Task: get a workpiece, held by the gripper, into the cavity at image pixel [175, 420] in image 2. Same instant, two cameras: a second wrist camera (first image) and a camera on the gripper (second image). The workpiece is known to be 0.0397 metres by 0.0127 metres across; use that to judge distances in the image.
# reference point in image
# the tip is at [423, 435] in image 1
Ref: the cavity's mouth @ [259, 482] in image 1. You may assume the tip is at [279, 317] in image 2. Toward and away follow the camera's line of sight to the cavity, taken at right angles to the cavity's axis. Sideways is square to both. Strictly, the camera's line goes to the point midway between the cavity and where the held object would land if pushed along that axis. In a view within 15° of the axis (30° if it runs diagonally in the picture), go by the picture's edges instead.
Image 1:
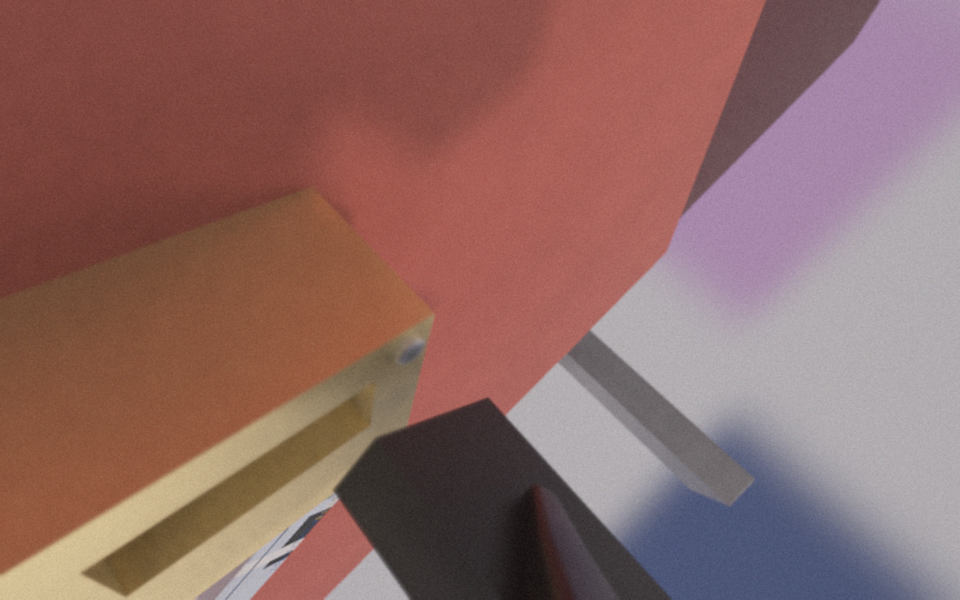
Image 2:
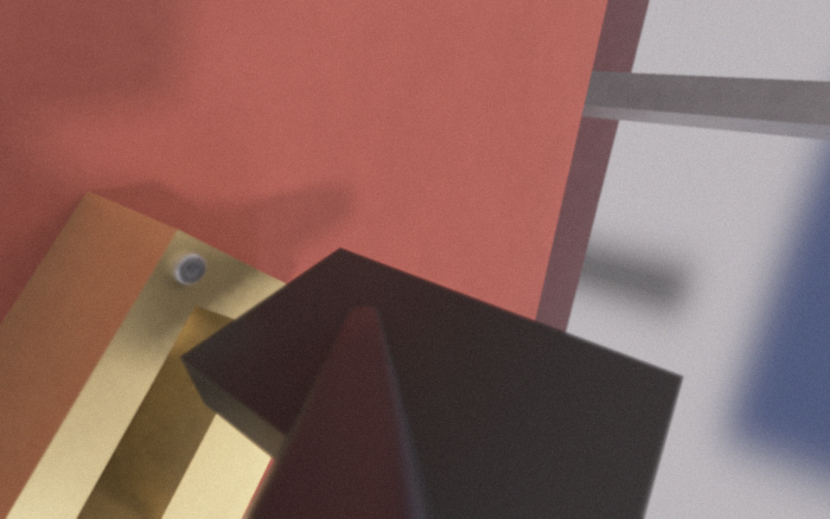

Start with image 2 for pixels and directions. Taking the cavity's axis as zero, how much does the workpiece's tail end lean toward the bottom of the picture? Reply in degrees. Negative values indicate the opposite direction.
1
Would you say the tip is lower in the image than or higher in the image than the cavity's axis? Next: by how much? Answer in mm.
higher, 26.9 mm
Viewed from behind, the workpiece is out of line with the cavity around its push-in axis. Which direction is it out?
Clockwise
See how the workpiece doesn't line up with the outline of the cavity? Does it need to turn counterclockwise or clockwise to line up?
counterclockwise
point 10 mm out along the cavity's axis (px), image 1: [292, 531]
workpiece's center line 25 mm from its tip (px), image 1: [512, 544]
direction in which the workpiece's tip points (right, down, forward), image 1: [-0.66, -0.67, 0.34]
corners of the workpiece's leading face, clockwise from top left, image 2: [179, 356], [340, 247], [348, 290], [204, 404]
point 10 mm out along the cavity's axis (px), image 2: [203, 443]
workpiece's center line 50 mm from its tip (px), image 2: [495, 435]
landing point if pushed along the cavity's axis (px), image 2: [249, 302]
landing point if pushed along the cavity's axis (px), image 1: [390, 397]
